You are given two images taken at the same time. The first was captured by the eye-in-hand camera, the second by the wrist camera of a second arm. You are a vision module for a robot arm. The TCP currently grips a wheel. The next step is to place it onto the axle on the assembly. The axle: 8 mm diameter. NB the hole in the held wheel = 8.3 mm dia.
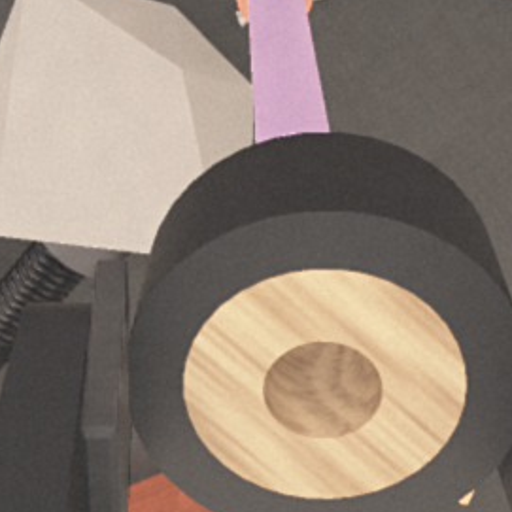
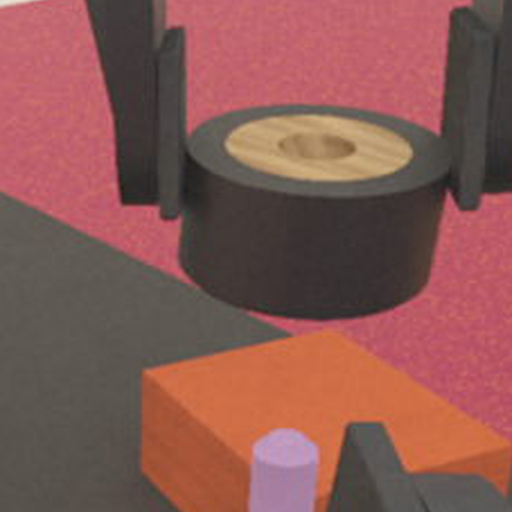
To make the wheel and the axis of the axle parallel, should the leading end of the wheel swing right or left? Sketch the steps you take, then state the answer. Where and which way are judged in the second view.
Leading end at (300, 266)
10 mm back along its center line: (311, 183)
If it were straight, that would be at (306, 181)
The difference has a component of 5.2 px right
At about 9.45 px/mm, that's 5.2 / 9.45 = 0.6 mm
Its rear end leans asin(0.6 / 10) = 3° that way, so its leading end points left
Answer: right

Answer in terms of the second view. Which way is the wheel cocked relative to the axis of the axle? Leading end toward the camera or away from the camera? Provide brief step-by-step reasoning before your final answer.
Leading end at (300, 266)
10 mm back along its center line: (311, 183)
If it were straight, that would be at (306, 181)
The difference has a component of 1.7 px toward the camera
At about 2.93 px/mm, that's 1.7 / 2.93 = 0.6 mm
Its rear end leans asin(0.6 / 10) = 3° that way, so its leading end points away from the camera
Answer: away

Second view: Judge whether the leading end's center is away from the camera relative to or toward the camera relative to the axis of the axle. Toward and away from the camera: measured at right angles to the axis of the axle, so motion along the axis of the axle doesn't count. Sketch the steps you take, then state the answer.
The second view: leading end at (300, 266), axle at (286, 437)
The first view: leading end at (317, 288), axle at (297, 176)
Let g be the gap along the axis, d the offset away from the second view's camera, and s the offset to the right in the second view
s ≈ 0.0 mm
In the second view it looks 19.5 mm out along the axis: 0.87 g + 0.49 d = 19.5
In the first view it looks 9.2 mm out along the axis: 0.47 g + 0.86 d - 0.2 s = 9.2
Solving: g = 23.7 mm, d = -2.2 mm
Answer: toward
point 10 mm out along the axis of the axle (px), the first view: (303, 226)
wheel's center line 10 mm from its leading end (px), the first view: (320, 357)
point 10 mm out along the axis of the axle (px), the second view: (292, 365)
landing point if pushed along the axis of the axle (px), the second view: (285, 445)
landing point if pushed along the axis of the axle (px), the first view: (299, 158)

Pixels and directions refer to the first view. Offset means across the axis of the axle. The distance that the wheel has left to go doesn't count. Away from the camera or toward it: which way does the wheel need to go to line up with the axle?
away
